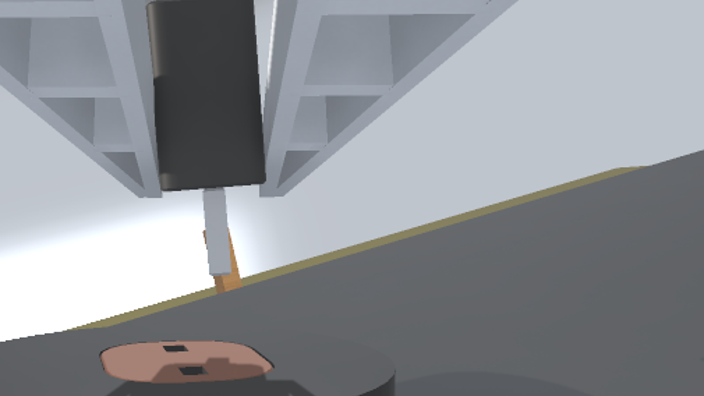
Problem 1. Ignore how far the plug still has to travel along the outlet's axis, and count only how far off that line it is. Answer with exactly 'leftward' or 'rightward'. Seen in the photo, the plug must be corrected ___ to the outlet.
leftward
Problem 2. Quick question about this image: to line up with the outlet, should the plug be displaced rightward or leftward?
It should be displaced leftward.
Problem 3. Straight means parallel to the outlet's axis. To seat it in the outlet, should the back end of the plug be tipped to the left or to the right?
right
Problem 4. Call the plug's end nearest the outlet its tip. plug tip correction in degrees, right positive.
-4
